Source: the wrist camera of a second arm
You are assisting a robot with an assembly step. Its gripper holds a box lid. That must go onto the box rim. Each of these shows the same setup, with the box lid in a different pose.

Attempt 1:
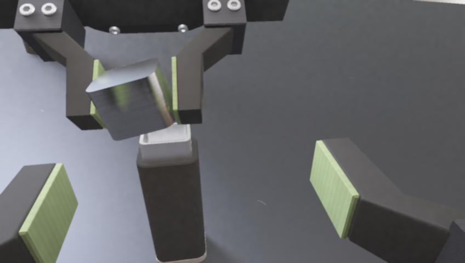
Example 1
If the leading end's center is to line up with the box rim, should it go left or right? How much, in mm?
7.1 mm right

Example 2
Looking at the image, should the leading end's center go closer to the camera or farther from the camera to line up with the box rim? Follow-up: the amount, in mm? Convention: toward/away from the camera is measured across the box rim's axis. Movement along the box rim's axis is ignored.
8.5 mm farther

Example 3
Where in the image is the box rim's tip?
(165, 132)

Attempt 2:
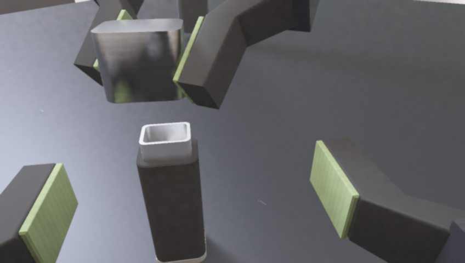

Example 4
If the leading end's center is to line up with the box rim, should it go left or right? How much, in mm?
3.3 mm right

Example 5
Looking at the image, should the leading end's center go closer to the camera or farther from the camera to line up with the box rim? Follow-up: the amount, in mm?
21.7 mm farther

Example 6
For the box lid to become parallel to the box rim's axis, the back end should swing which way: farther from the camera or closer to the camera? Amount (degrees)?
2° closer

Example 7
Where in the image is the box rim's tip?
(165, 132)

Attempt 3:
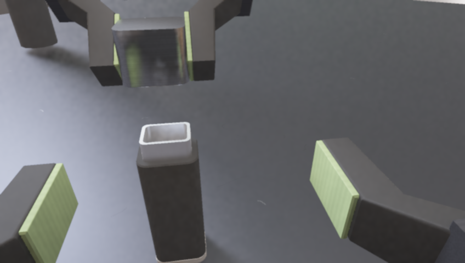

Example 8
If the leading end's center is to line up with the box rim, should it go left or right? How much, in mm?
0.0 mm

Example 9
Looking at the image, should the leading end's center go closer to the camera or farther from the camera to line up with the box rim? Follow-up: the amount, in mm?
0.0 mm

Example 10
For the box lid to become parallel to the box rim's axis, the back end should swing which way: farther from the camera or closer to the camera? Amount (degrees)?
0°

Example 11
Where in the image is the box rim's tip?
(165, 132)

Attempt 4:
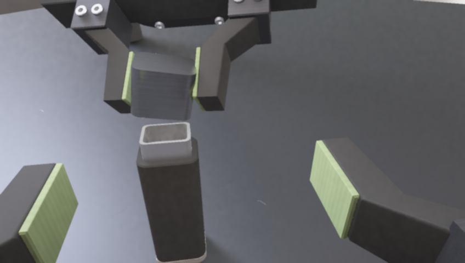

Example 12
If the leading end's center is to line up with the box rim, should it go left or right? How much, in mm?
0.0 mm

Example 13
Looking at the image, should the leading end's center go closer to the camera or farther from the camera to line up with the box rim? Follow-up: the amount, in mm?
4.6 mm closer

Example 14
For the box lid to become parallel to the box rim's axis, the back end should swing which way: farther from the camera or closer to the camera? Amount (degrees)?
3° farther

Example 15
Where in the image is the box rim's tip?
(165, 132)

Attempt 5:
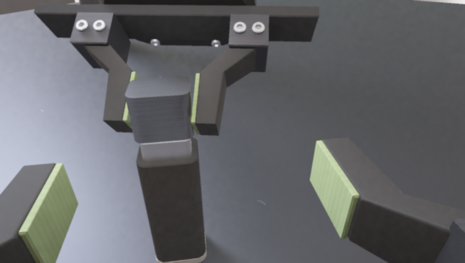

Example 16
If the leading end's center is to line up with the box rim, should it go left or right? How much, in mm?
0.0 mm

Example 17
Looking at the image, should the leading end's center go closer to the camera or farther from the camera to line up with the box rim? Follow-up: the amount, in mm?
0.4 mm farther

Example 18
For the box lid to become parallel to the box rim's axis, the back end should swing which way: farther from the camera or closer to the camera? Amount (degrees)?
0°

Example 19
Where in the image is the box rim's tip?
(165, 132)

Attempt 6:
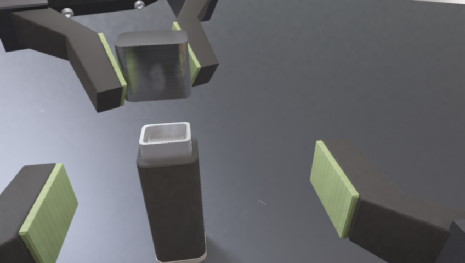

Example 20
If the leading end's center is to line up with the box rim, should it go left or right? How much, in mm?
0.0 mm

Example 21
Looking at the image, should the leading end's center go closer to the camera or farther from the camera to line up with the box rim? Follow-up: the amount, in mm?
3.4 mm farther

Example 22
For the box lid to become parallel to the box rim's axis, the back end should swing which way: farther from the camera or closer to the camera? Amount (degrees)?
0°

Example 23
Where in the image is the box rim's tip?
(165, 132)

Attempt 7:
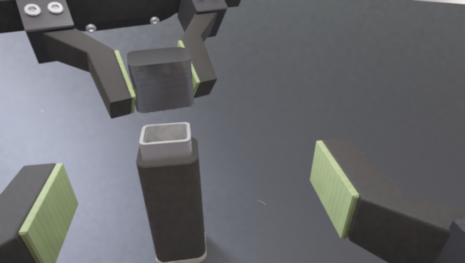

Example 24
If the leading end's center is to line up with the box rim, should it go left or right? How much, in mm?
1.4 mm left

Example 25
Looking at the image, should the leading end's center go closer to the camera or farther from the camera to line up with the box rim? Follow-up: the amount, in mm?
9.1 mm closer

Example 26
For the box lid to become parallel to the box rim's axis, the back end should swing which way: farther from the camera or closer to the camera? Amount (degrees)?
0°

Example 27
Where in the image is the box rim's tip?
(165, 132)

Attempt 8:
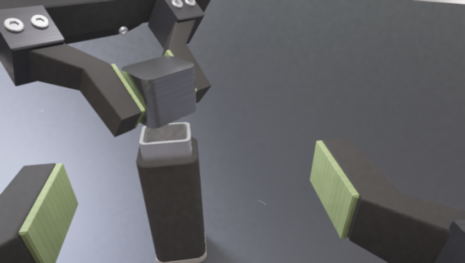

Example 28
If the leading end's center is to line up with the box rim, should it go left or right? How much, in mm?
0.4 mm left

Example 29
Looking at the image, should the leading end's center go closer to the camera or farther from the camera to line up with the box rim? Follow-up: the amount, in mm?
2.5 mm closer

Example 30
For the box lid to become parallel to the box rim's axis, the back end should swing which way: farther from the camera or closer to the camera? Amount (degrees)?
0°

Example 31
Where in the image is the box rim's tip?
(165, 132)
